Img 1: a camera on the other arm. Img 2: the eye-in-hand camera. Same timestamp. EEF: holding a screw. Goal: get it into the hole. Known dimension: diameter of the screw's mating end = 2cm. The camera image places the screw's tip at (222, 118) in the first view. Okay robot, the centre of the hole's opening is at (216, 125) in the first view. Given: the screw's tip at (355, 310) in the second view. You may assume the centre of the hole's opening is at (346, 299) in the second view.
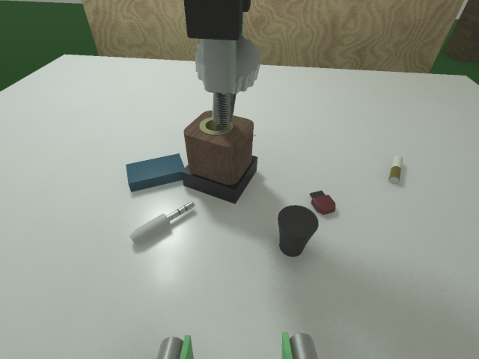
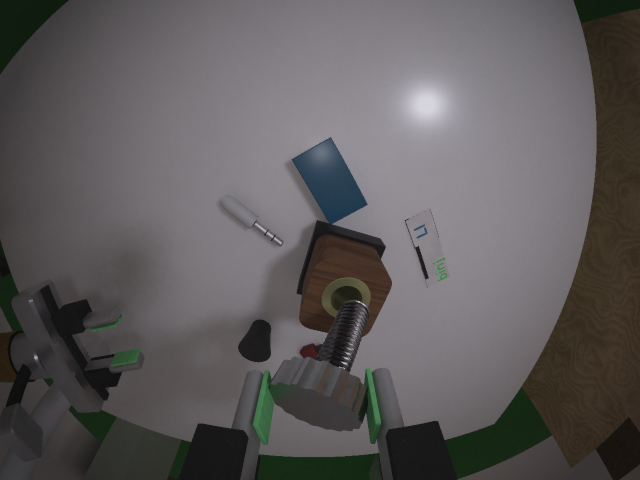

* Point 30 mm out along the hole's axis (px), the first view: (214, 95)
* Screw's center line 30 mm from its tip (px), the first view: (224, 96)
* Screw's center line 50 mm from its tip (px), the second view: (329, 372)
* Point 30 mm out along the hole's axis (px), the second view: (350, 328)
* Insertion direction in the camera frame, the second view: [0.00, -0.34, 0.94]
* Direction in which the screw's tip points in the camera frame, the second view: [0.36, -0.46, 0.81]
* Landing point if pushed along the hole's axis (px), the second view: (354, 305)
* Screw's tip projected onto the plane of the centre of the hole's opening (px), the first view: (222, 122)
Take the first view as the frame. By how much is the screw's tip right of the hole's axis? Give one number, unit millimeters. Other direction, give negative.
6.3
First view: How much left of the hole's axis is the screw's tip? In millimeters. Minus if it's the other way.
-6.3
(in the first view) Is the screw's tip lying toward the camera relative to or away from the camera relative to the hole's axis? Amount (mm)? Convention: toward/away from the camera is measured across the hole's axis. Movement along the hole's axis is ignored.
Away, 4.5 mm
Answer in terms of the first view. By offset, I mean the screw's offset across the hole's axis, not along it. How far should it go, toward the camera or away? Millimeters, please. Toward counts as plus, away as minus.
+4.5 mm
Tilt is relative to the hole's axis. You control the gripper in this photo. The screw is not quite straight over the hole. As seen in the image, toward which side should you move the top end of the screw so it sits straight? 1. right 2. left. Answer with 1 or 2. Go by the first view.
2
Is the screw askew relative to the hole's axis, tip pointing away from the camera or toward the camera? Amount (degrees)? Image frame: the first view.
Away, 22.5°
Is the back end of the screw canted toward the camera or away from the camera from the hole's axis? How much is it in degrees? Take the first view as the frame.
Toward, 22.5°
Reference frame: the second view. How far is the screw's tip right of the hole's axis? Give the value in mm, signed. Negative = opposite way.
4.6
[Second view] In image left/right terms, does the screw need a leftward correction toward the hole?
Yes
